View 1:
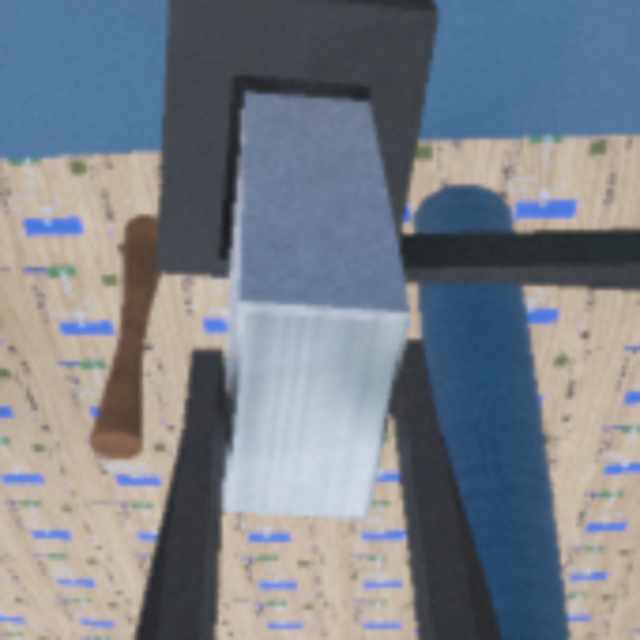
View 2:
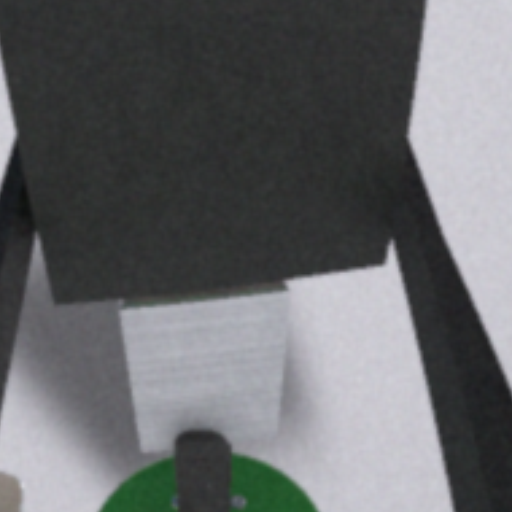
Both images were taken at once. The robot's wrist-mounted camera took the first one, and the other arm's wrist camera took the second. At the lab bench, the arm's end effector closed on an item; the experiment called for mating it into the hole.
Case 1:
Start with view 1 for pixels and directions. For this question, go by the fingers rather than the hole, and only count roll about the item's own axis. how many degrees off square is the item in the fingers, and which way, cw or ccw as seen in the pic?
8° cw

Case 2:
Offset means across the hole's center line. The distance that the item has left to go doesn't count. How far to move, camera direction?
6.2 mm away from the camera.

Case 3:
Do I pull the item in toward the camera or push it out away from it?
Push it out away from the camera, 6.2 mm.

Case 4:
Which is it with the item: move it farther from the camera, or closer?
Move it farther from the camera, 6.2 mm.
